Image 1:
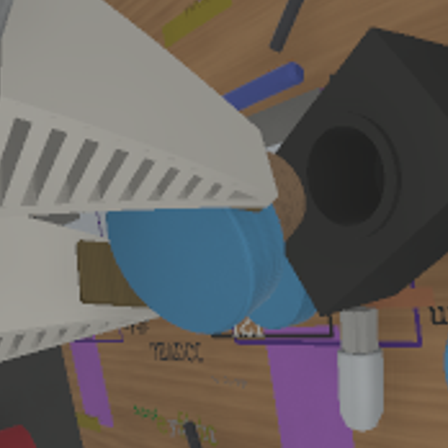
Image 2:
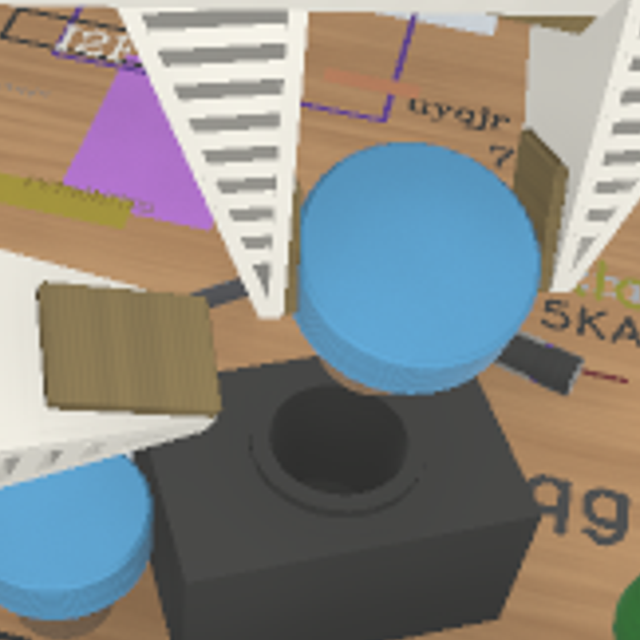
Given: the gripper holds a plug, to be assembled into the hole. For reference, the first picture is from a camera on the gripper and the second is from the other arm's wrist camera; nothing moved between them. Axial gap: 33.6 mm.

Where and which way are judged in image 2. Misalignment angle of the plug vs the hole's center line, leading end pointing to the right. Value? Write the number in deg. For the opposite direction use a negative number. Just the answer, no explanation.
-7
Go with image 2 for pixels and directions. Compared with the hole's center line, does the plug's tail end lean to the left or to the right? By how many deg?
7° right
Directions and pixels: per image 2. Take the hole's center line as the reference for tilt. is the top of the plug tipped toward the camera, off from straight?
yes
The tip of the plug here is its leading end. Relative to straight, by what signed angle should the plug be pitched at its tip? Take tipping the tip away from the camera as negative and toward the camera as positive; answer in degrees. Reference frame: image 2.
+18°
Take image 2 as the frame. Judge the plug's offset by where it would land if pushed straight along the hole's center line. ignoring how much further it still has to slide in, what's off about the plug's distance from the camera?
it's too close
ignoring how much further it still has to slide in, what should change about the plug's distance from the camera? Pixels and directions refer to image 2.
make it farther
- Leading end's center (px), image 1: x=264, y=193
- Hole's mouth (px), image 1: x=343, y=176
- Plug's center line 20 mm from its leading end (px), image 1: x=213, y=226
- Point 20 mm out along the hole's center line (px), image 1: x=293, y=179
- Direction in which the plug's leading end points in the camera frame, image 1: [0.66, -0.53, 0.53]
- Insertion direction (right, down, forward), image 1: [0.84, -0.24, 0.49]
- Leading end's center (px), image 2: x=374, y=337
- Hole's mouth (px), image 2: x=338, y=438
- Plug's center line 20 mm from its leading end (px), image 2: x=400, y=288
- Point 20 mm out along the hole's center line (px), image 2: x=351, y=371
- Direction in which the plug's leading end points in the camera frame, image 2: [-0.10, 0.30, 0.95]
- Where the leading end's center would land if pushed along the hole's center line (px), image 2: x=351, y=454
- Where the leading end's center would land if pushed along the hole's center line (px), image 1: x=354, y=185
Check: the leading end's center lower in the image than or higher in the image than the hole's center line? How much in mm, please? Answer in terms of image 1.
2.8 mm lower
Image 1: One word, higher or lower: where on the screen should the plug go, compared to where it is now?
higher
